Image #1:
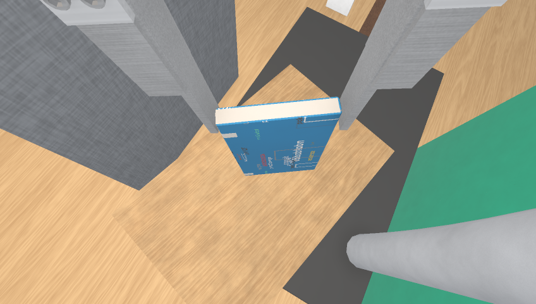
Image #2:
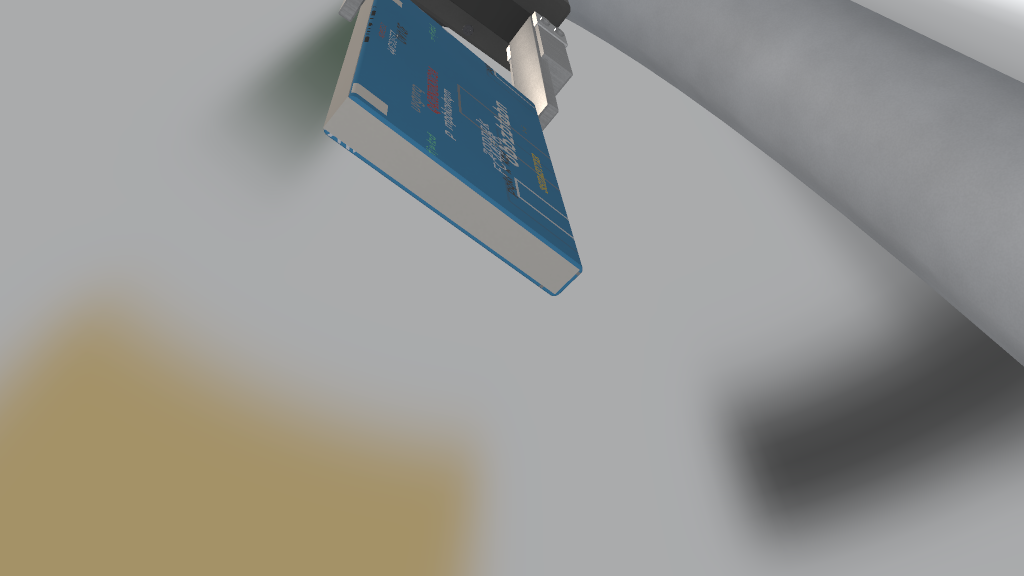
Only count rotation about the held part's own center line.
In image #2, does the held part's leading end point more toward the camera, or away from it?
toward

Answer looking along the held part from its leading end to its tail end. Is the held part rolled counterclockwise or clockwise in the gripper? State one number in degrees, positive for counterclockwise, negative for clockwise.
-4

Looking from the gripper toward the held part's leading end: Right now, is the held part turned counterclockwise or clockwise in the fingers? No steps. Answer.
counterclockwise

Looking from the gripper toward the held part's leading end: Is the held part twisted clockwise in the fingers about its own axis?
no
